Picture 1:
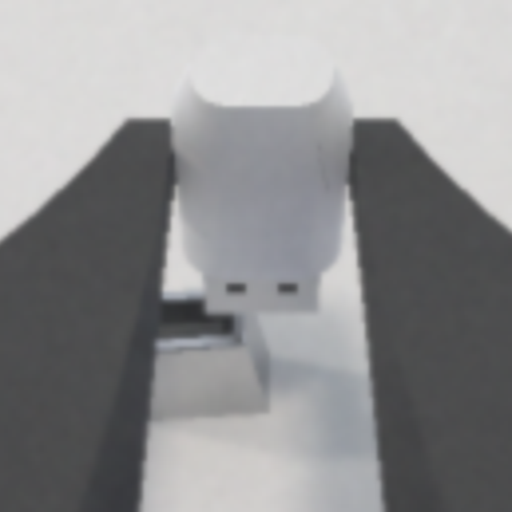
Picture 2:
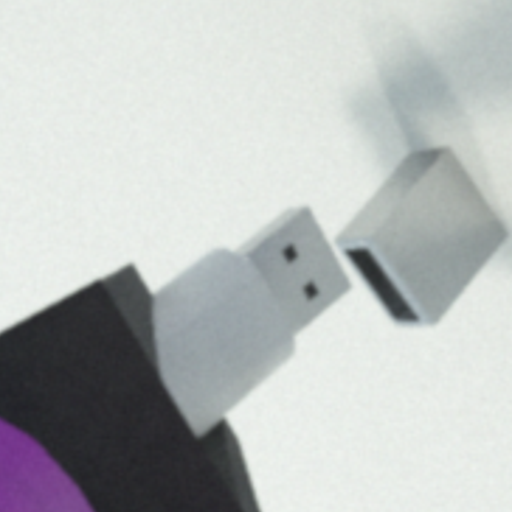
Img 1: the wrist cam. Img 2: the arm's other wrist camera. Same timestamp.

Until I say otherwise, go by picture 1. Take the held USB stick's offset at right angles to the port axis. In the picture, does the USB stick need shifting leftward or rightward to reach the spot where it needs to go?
It needs shifting leftward.
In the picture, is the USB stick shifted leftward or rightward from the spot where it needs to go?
It's shifted rightward.
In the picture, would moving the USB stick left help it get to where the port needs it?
Yes
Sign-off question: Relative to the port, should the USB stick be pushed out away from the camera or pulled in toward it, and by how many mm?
Out away from the camera, 3.2 mm
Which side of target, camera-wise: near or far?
Near.
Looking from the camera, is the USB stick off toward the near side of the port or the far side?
Near side
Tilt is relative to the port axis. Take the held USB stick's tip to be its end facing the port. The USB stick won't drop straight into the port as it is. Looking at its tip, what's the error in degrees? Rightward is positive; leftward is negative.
-8°
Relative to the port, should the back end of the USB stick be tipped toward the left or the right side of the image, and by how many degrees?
Toward the left side, 8 degrees
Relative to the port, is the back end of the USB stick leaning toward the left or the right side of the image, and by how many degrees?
Toward the right side, 8 degrees
